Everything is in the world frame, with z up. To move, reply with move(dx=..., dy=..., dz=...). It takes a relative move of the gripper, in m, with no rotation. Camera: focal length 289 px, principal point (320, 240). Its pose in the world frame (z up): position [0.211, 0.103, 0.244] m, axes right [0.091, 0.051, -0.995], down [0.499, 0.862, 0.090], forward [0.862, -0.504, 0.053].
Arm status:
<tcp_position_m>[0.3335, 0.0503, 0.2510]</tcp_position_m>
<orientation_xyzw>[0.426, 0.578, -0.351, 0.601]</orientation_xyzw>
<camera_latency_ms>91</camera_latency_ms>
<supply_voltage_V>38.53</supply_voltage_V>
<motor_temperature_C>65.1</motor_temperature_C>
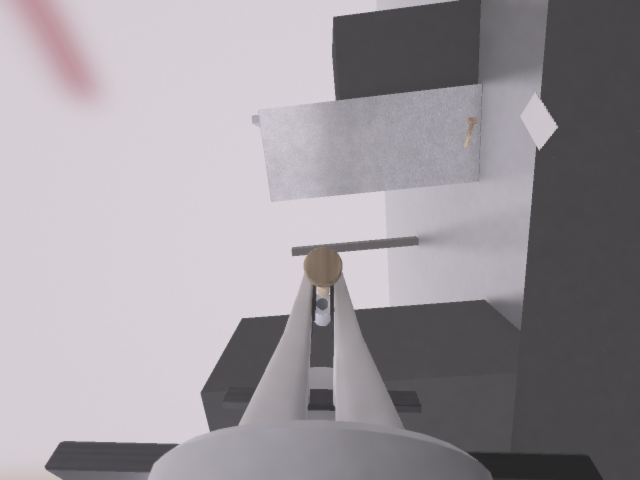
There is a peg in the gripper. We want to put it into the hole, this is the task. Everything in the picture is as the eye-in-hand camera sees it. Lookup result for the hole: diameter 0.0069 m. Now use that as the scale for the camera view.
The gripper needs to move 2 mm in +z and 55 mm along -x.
move(dx=-0.0550, dy=0.0000, dz=0.0020)
